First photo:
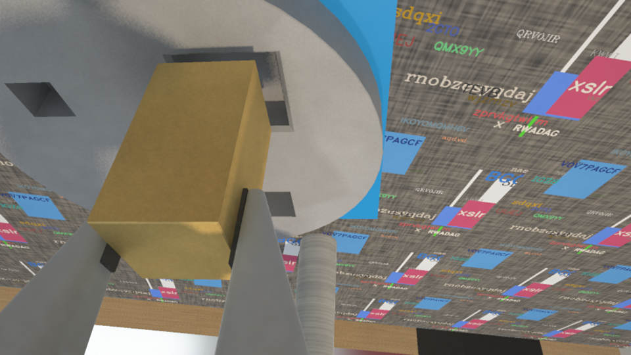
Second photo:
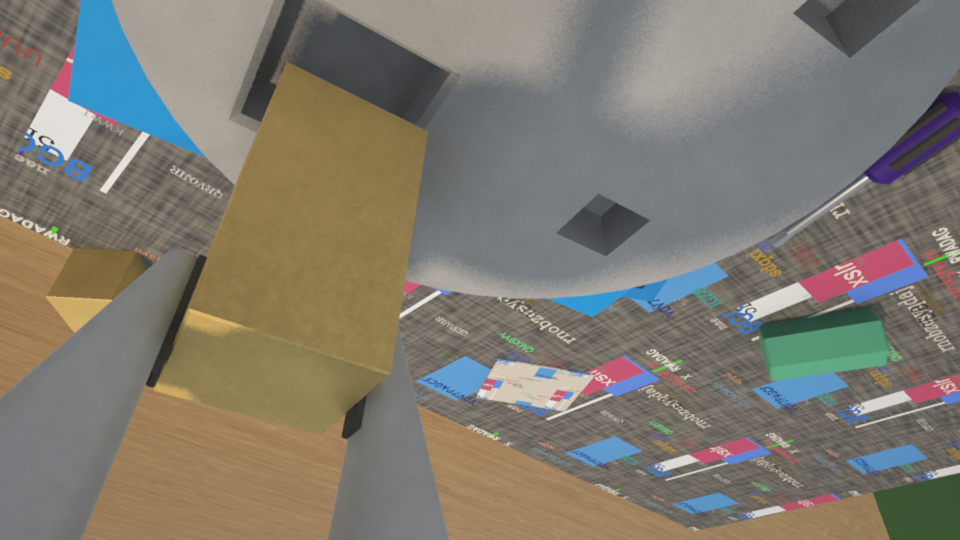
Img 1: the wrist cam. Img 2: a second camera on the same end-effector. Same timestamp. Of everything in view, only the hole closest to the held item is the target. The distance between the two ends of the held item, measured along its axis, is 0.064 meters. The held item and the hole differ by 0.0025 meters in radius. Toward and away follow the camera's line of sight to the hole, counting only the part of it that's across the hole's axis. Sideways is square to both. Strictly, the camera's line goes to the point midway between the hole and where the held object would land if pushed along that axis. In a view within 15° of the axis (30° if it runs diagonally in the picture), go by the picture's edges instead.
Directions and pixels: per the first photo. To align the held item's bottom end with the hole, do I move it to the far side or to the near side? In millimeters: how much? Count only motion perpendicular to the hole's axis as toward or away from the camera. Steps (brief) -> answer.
The first photo: tip at (219, 98), hole at (234, 96)
The second photo: tip at (333, 145), hole at (340, 98)
Let g be the gap along the axis, d the offset away from the first photo's camera, and s the offset to the right in the first photo
s ≈ -5.3 mm
In the first photo it looks 2.3 mm out along the axis: 0.72 g + 0.7 d + 0.02 s = 2.3
In the second photo it looks 11.1 mm out along the axis: 0.62 g - 0.65 d - 0.44 s = 11.1
Solving: g = 8.5 mm, d = -5.3 mm
Answer: far side, 5.3 mm
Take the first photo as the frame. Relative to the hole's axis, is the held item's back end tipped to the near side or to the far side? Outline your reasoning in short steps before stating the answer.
Tip at (219, 98)
50 mm back along its center line: (187, 211)
If it were straight, that would be at (188, 215)
The difference has a component of 2.9 px to the near side
At about 1.54 px/mm, that's 2.9 / 1.54 = 1.9 mm
Its back end leans asin(1.9 / 50) = 2° that way, so its tip points to the far side
Answer: near side
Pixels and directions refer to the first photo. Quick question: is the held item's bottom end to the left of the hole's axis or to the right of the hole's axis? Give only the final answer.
left
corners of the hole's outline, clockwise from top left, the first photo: (169, 58), (274, 55), (289, 128), (201, 130)
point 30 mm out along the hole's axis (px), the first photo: (220, 155)
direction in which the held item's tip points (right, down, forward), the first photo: [0.05, -0.79, 0.60]
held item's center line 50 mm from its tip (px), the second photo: (284, 317)
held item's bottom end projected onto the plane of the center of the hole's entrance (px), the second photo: (339, 123)
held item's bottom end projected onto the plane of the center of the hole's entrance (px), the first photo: (223, 83)
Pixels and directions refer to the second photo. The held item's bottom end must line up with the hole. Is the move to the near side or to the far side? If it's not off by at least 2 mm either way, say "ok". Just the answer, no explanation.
near side
